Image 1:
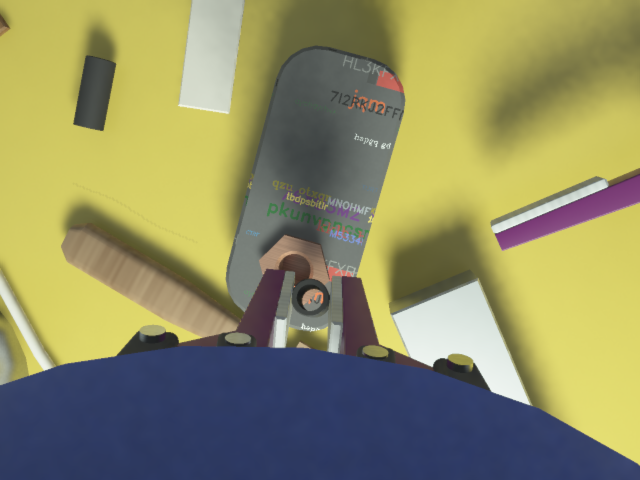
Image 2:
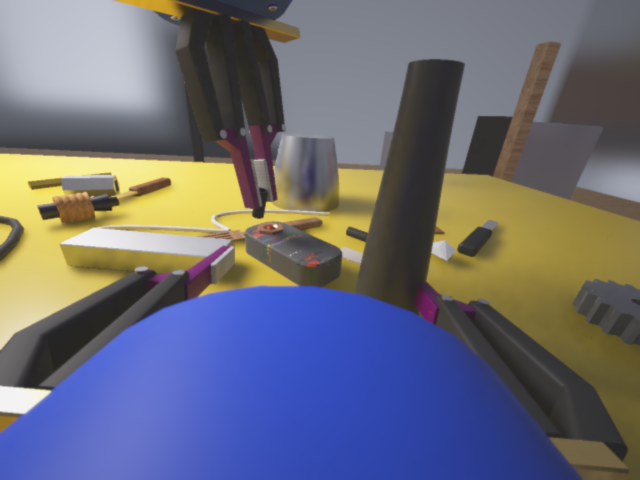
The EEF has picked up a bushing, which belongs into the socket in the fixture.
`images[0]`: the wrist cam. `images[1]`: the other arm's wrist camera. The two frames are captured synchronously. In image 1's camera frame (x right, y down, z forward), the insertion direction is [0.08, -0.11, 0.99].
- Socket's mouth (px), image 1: [294, 270]
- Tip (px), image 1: [314, 300]
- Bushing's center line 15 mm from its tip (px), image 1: [311, 298]
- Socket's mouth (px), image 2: [270, 226]
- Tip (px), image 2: [257, 215]
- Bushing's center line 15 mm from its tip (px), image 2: [260, 198]
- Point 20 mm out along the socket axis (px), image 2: [270, 202]
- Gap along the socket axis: 9.7 mm
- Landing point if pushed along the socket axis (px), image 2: [258, 227]
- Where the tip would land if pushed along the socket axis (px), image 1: [316, 293]
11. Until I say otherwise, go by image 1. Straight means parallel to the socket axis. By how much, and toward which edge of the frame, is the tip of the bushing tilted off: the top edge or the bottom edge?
13.9° toward the bottom edge
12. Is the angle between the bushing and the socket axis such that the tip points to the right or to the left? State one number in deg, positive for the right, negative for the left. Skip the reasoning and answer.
-2.3
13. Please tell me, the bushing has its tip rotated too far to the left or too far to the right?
Too far to the left.
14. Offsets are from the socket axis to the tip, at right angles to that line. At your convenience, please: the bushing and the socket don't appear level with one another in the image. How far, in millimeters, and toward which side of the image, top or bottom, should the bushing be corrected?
Toward the top, 6.7 mm
